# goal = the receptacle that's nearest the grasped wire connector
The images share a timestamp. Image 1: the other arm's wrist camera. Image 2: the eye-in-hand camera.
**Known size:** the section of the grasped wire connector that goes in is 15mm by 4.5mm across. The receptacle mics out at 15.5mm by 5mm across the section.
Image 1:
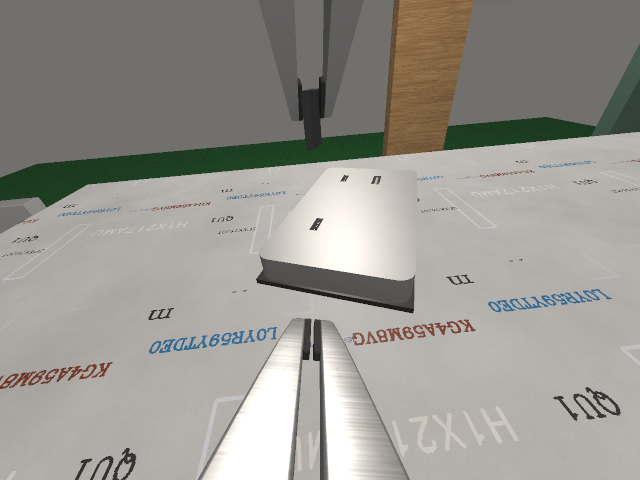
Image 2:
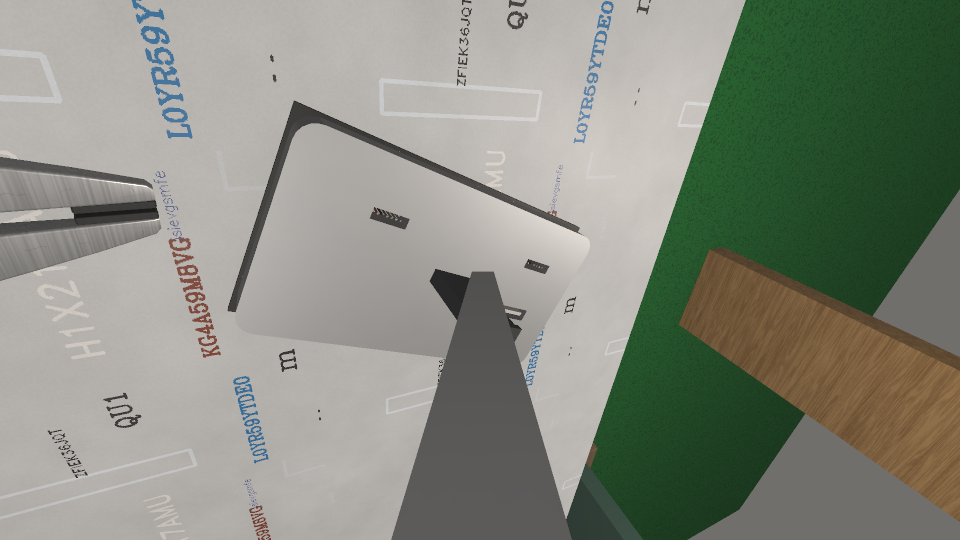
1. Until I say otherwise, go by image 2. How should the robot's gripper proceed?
Shift the grasped wire connector 7.8 mm left and 3.6 mm up in the image. Then push it straight in.
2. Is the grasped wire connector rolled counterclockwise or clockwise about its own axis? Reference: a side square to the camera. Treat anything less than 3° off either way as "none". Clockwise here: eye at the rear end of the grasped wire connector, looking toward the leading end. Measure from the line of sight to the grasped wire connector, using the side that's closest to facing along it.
counterclockwise
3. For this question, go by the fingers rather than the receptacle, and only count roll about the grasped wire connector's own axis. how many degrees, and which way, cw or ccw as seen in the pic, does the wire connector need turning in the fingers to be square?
29.5° ccw
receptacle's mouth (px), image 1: (316, 224)
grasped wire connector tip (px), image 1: (314, 146)
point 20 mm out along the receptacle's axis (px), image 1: (314, 196)
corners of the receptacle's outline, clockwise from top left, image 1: (316, 217), (323, 218), (316, 230), (309, 229)
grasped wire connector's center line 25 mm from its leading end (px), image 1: (310, 97)
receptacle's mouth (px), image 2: (390, 218)
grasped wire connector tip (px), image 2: (452, 279)
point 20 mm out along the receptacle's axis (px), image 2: (403, 238)
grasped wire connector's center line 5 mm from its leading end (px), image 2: (458, 287)
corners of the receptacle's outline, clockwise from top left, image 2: (374, 206), (409, 219), (405, 229), (369, 218)
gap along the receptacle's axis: 47.7 mm
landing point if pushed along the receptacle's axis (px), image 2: (409, 223)
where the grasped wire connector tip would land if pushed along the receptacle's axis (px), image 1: (319, 217)
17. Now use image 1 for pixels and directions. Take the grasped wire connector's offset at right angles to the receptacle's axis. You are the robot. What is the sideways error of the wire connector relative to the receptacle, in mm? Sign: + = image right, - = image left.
+2.5 mm
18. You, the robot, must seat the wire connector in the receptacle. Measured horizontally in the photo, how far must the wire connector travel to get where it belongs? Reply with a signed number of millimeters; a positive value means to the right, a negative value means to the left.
-2.5 mm
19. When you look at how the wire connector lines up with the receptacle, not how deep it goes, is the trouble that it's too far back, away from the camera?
Yes
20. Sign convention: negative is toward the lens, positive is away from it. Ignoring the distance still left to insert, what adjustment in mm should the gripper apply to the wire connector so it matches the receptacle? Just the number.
-8.3
